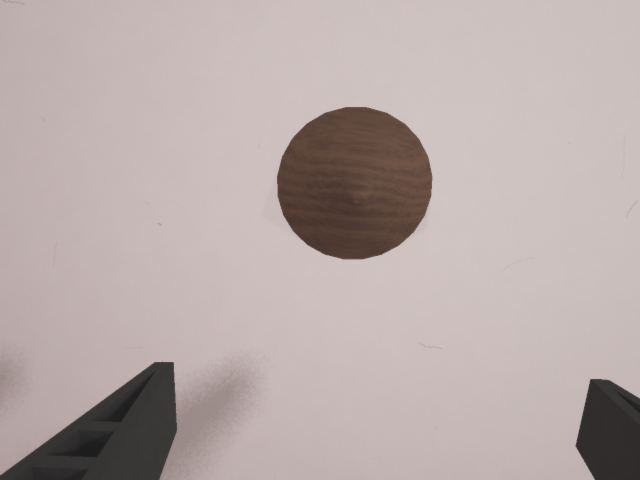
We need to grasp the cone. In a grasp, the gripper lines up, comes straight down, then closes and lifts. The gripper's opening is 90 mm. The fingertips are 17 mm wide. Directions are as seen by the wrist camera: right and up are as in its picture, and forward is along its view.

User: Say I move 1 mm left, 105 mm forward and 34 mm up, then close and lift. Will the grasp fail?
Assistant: Yes.
